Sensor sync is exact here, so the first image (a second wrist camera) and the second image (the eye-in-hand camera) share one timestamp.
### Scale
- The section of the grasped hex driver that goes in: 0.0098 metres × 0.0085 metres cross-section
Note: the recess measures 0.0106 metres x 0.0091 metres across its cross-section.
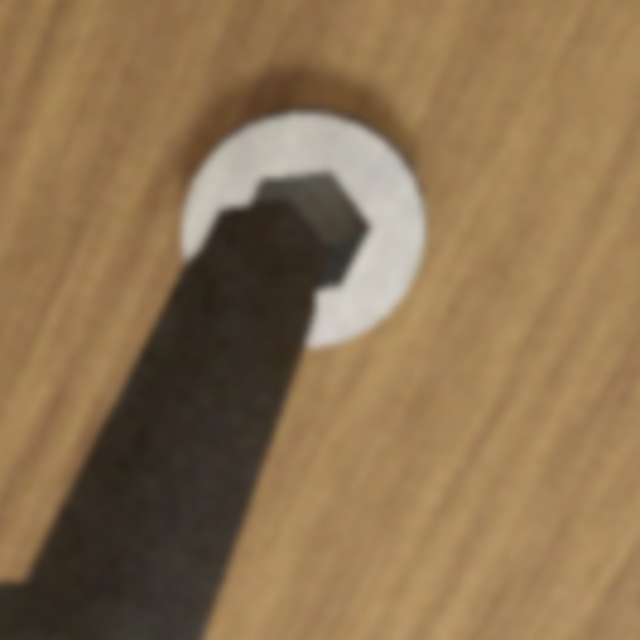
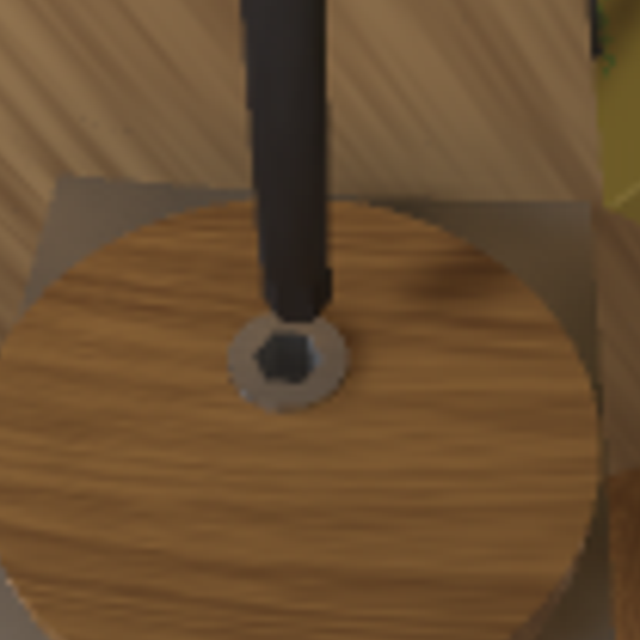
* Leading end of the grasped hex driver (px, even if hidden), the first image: (263, 258)
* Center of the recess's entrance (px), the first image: (301, 233)
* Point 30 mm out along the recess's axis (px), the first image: (246, 377)
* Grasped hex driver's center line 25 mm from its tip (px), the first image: (210, 382)
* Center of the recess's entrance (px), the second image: (287, 357)
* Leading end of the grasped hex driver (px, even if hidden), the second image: (297, 300)
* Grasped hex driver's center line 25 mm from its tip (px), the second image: (291, 197)
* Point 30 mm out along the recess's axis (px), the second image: (277, 245)
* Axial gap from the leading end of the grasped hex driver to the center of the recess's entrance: 13.3 mm
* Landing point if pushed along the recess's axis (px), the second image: (300, 347)
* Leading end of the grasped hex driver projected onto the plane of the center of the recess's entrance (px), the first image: (286, 201)
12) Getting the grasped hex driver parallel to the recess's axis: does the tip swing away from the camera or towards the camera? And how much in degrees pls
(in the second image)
0°
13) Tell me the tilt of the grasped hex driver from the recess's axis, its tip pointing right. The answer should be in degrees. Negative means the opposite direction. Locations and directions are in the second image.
-1
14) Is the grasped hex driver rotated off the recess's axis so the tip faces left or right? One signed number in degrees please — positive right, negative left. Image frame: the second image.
-1
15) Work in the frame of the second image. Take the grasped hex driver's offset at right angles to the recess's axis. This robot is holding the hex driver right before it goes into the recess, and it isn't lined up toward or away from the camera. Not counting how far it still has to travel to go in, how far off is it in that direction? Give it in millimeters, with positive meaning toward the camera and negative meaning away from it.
-1.7 mm
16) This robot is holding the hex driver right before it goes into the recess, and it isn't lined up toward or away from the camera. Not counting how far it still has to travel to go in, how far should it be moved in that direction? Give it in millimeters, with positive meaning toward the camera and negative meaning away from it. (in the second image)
+1.7 mm
